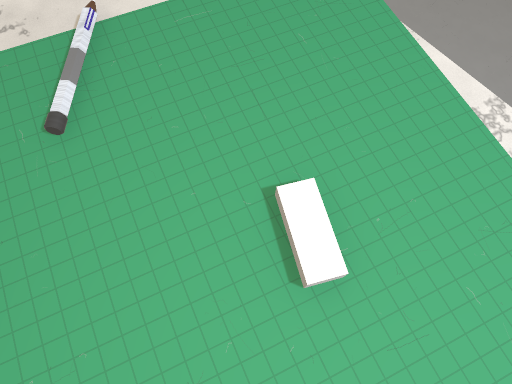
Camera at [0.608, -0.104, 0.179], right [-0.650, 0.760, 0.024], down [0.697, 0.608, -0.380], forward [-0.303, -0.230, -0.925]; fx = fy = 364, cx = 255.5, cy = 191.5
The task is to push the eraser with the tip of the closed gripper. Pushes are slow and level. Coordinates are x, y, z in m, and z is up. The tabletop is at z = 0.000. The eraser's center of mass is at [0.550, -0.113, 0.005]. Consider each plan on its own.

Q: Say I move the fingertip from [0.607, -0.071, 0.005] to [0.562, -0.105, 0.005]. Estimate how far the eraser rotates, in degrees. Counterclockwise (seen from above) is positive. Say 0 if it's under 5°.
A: 0

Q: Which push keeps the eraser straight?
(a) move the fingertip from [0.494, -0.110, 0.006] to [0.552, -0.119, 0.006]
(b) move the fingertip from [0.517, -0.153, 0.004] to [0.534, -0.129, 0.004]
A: (b)

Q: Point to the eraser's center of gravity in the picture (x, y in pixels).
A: [309, 231]
